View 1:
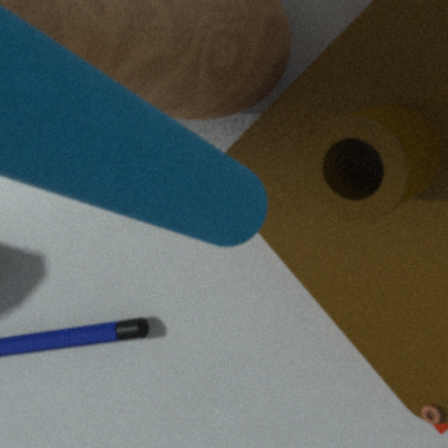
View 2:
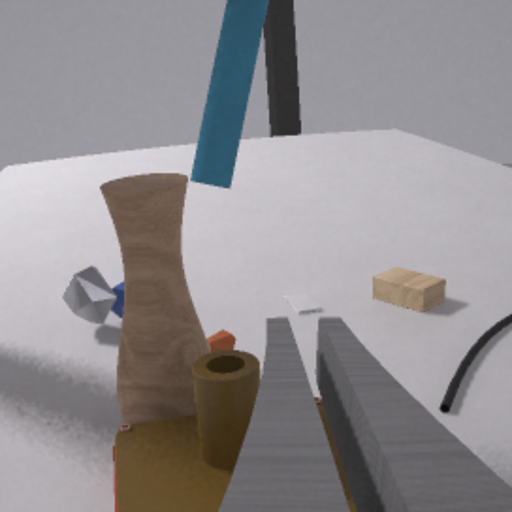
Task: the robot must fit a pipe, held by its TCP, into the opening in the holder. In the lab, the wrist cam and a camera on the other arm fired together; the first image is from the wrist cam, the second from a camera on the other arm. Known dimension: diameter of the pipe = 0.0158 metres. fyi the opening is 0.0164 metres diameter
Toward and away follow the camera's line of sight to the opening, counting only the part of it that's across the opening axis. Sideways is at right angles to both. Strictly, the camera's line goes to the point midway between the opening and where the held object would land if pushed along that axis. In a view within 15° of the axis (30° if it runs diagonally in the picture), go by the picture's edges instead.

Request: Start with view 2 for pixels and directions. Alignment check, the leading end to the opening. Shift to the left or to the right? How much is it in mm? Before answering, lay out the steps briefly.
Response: Leading end at [210, 184], opening at [225, 364]
Gap along the axis ≈ 75.0 mm
Pushed straight in, it lands at [224, 360]
Its miss has a component of 0.8 px to the left
Scale that way ≈ 2.39 px/mm
Offset = 0.8 / 2.39 = 0.3 mm
So: right, 0.3 mm

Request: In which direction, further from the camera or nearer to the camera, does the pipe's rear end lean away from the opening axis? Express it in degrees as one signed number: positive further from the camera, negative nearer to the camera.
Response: +10

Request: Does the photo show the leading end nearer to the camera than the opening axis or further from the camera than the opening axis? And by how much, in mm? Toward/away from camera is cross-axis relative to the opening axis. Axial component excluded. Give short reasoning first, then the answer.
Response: View 2: leading end at [210, 184], opening at [225, 364]
View 1: leading end at [226, 204], opening at [352, 169]
Let g be the gap along the axis, d the offset away from view 2's camera, and s the offset to the right in view 2
s ≈ -0.3 mm
In view 2 it looks 68.7 mm out along the axis: 0.9 g + 0.44 d = 68.7
In view 1 it looks -3.3 mm across the axis (down is positive): -0.98 d - 0.2 s = -3.3
Solving: g = 74.7 mm, d = 3.4 mm
So: further, 3.4 mm

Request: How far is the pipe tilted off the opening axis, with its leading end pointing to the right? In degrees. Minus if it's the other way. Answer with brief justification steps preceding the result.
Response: Leading end at [210, 184]
50 mm back along its center line: [235, 58]
If it were straight, that would be at [199, 54]
The difference has a component of 36.3 px to the right
At about 2.66 px/mm, that's 36.3 / 2.66 = 13.6 mm
Its rear end leans asin(13.6 / 50) = 16° that way, so its leading end points to the left
So: -16
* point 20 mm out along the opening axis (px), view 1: [329, 179]
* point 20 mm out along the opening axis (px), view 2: [222, 320]
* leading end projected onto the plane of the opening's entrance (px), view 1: [343, 159]
